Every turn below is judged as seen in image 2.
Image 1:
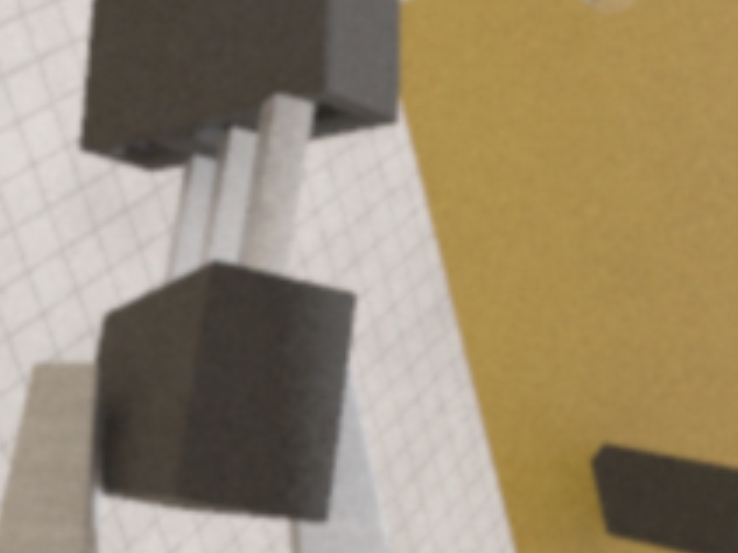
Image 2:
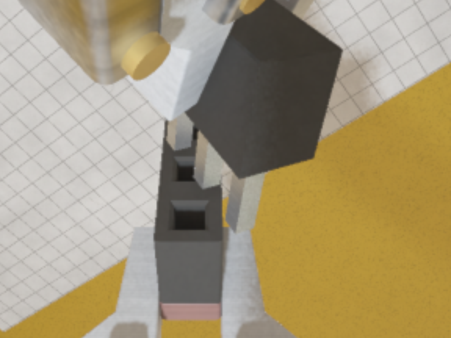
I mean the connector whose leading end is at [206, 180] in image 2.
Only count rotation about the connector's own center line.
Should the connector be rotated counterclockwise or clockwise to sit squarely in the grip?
Counterclockwise

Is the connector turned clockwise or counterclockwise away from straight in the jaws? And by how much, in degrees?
19.7° clockwise
